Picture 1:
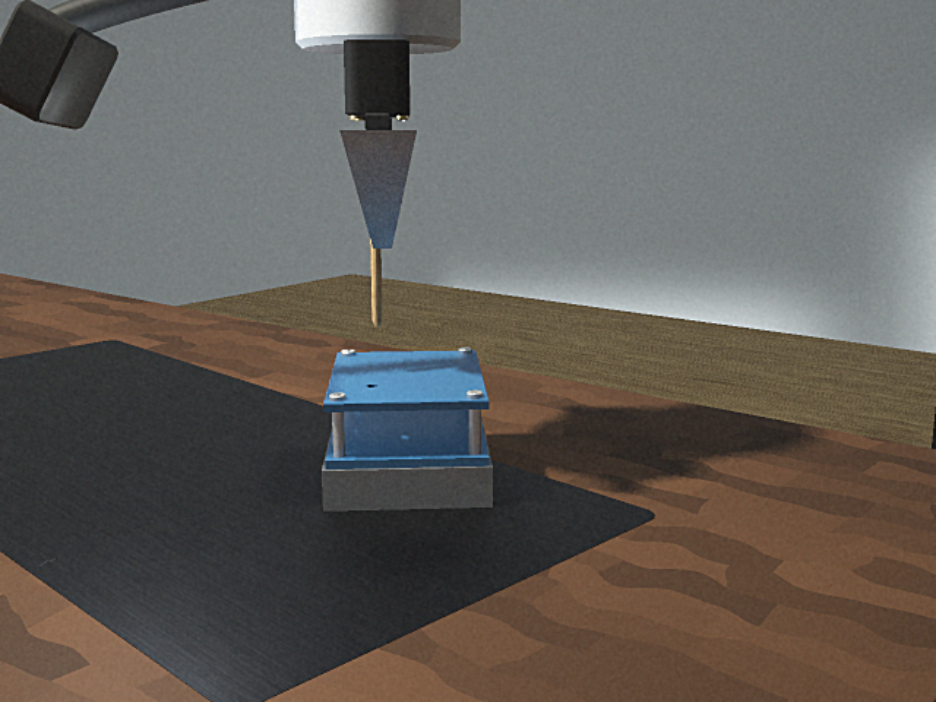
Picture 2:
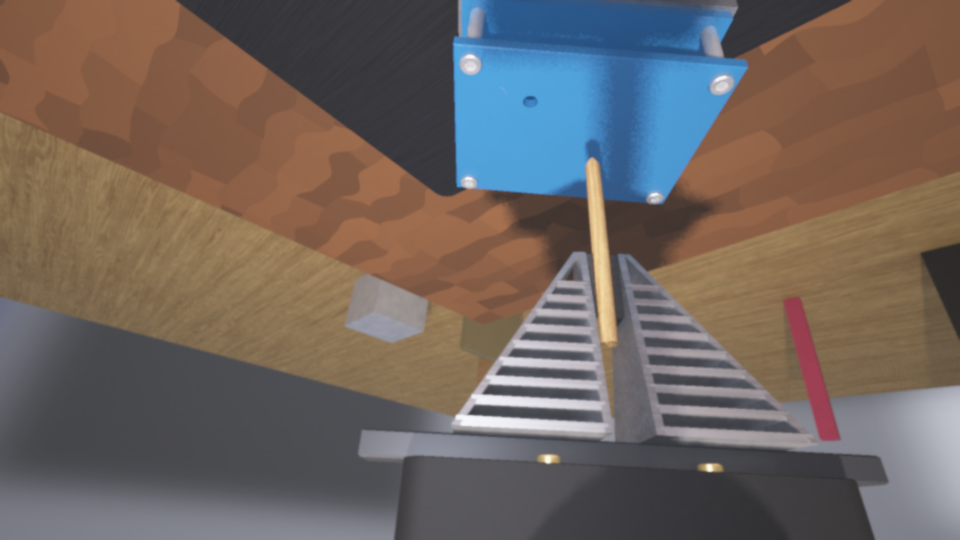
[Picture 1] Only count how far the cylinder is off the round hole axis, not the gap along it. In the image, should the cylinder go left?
Yes

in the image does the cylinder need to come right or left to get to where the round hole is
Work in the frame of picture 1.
left

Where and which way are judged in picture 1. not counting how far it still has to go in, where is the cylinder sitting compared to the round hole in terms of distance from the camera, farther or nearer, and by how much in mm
farther, 20 mm

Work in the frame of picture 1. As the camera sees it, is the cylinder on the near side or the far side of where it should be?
the far side

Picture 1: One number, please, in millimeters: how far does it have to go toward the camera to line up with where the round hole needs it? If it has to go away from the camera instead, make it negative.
+20 mm

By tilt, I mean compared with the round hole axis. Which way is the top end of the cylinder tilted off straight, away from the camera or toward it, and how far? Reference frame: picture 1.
Away from the camera, 2 degrees

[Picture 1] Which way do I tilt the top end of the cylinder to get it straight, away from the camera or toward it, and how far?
Toward the camera, 2 degrees

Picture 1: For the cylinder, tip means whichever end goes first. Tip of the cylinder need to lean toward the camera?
No
